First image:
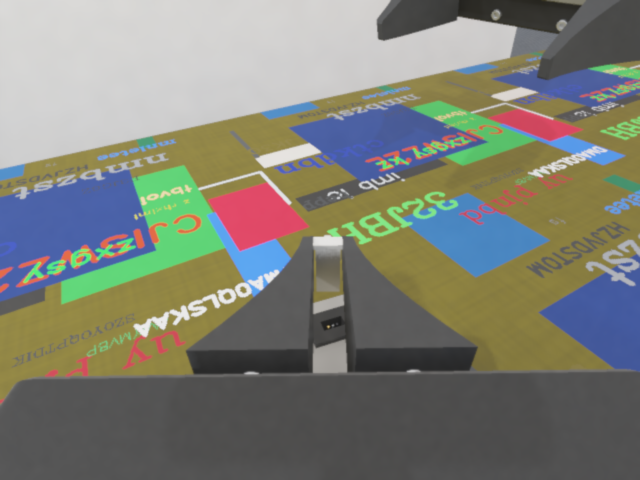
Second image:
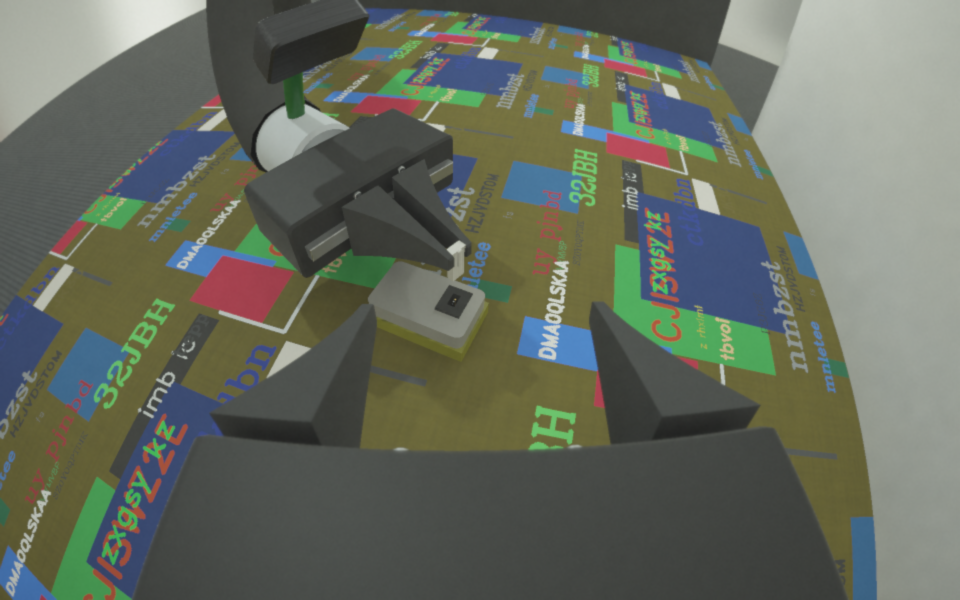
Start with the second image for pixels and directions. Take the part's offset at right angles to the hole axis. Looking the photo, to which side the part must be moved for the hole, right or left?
Left
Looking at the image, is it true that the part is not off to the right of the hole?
No
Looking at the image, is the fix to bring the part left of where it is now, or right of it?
The fix is to bring it left.
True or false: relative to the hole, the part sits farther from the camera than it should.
True
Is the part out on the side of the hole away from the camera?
Yes
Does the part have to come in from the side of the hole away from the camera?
Yes
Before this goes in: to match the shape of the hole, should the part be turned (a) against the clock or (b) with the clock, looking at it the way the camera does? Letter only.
a
